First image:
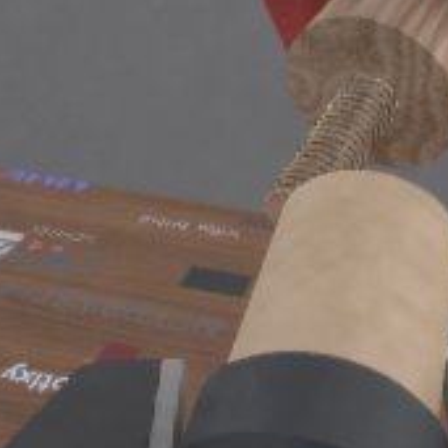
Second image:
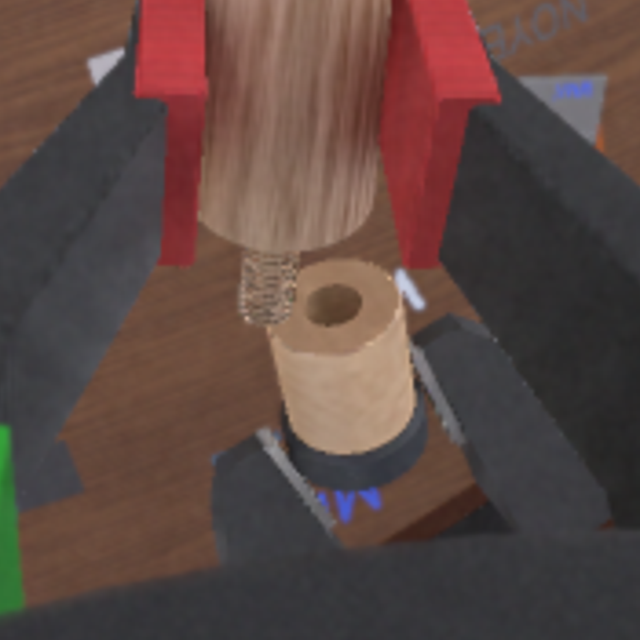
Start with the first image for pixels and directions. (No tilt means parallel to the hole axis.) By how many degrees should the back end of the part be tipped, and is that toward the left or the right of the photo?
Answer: 11.7°, toward the left.
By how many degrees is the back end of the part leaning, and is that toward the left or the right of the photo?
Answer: 11.7°, toward the right.
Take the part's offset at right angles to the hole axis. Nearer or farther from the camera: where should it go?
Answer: nearer
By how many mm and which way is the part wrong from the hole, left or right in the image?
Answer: 8.9 mm left
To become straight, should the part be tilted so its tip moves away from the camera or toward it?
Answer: It should be tilted so its tip moves toward the camera.
